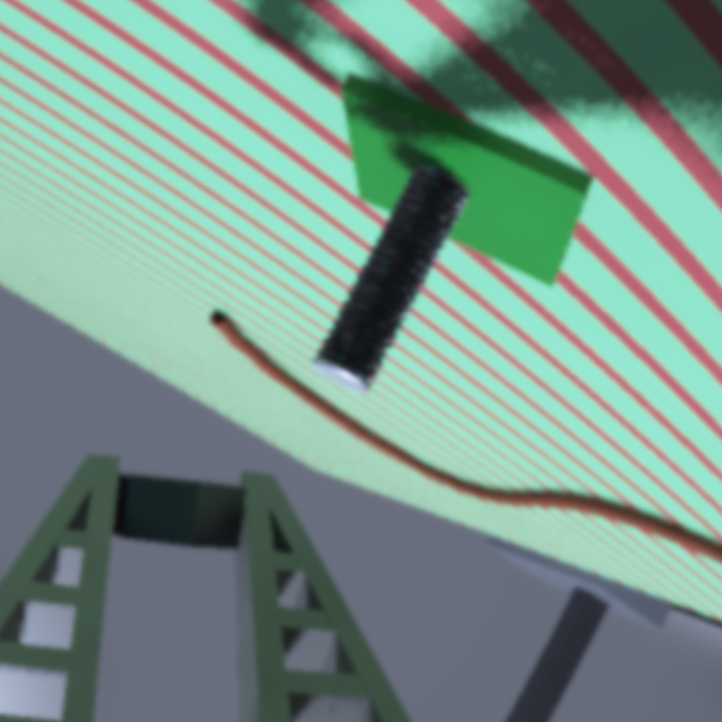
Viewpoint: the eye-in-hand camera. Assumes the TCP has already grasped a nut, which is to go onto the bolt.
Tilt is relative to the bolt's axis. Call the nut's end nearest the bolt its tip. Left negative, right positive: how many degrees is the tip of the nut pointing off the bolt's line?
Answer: -21.9°

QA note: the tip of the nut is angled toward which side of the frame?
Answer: Left

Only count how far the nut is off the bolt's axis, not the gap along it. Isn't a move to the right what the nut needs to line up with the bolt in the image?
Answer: Yes

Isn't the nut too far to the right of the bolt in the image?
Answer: No

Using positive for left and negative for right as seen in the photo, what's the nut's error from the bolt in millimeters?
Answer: +13.0 mm

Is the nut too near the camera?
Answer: Yes

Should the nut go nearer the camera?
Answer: No

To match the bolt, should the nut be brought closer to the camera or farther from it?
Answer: Farther
